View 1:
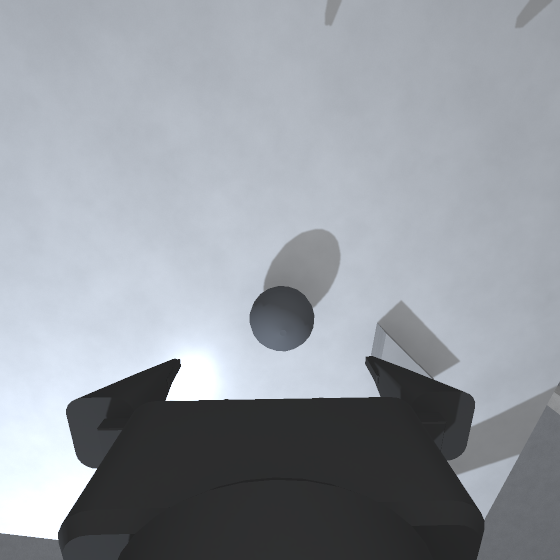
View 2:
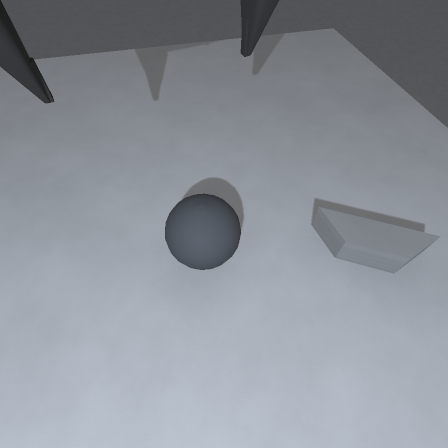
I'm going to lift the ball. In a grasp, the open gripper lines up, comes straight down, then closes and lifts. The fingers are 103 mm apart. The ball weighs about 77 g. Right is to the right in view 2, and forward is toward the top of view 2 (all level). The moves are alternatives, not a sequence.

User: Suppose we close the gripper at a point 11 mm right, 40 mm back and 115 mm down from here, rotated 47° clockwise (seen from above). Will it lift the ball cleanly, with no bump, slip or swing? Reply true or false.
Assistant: false

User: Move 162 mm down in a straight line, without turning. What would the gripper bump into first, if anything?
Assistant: The ball

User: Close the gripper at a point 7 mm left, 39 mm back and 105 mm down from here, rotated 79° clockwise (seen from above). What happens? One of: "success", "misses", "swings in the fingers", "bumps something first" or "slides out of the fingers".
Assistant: misses

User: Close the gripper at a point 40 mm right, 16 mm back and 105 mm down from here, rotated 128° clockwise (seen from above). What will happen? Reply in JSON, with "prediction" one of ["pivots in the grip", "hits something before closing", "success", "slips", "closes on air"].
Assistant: {"prediction": "slips"}

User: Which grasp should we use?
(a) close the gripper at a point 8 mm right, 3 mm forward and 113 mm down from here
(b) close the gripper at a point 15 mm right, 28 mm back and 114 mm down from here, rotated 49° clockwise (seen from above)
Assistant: (b)

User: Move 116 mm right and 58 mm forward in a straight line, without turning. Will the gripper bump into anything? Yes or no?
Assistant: No

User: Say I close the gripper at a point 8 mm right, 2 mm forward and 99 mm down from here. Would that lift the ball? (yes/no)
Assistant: no

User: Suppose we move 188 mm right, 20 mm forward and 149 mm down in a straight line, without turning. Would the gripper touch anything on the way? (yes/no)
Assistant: yes
